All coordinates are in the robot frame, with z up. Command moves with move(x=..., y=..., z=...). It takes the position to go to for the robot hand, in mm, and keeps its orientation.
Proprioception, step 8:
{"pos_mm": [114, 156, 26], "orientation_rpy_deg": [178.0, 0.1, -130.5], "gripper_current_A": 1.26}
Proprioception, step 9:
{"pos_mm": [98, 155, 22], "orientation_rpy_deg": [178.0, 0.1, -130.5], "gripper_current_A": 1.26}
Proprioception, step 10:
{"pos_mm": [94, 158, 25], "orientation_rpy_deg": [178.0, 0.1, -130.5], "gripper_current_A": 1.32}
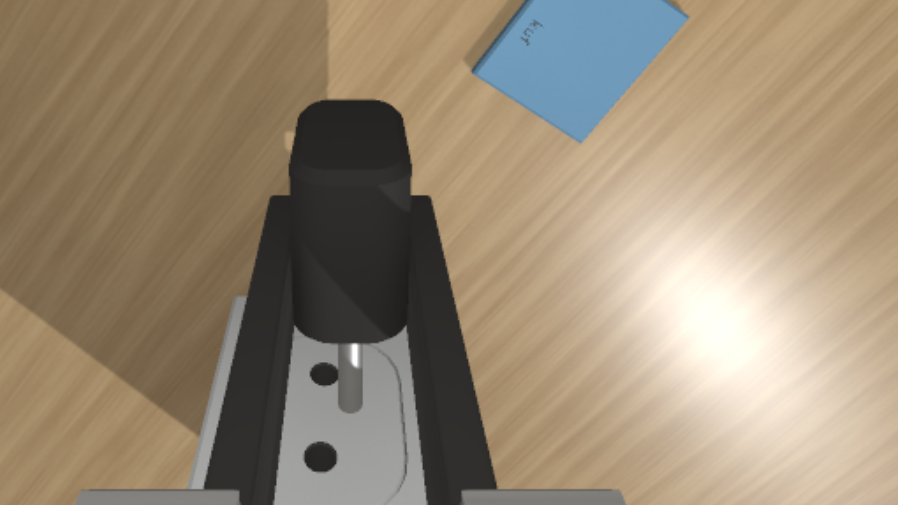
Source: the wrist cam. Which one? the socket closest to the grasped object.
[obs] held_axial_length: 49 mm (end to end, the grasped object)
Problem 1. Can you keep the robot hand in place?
move(x=94, y=158, z=25)
